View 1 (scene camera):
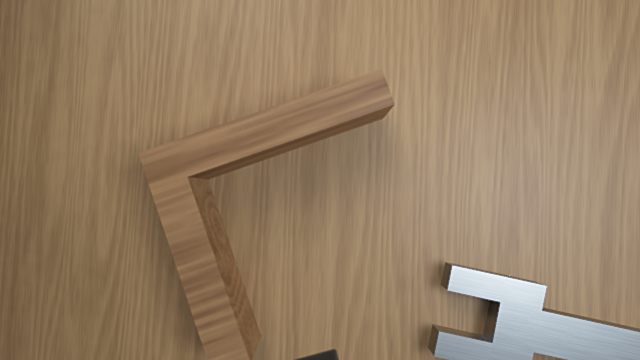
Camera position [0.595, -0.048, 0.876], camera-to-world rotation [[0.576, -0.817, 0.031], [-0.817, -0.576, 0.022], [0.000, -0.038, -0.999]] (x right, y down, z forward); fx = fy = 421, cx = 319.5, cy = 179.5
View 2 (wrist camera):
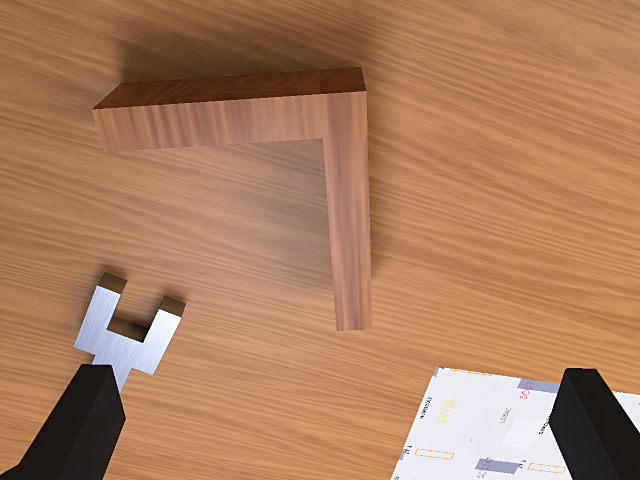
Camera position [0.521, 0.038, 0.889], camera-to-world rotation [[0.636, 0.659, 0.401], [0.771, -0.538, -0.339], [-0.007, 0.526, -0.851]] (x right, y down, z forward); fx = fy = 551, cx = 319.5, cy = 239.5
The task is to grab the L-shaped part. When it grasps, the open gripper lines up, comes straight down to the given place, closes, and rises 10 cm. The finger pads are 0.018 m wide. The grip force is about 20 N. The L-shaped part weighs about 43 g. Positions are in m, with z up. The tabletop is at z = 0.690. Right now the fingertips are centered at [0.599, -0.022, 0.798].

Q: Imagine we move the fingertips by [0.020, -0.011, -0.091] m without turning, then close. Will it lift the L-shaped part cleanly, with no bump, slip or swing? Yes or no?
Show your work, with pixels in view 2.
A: Open fingertips: [214, 258] and [472, 260]
Their height above the table: 0.018 m
Way in: clear.
The fingers overlap it by 0.011 m from their tips.
Width at the pads: 0.014 m
Once gripped, the pads press on it head-on.
Weight: about 43 g
Center of mass: [294, 167], 0.044 m horizontally from the middle of where it's gripped
The pads can hold that.
Answer: Yes

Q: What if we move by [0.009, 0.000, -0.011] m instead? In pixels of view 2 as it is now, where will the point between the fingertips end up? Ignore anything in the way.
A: [357, 380]

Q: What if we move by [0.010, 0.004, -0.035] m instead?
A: [367, 313]

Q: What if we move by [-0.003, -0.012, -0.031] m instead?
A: [297, 326]

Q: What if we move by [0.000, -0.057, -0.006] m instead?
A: [176, 470]
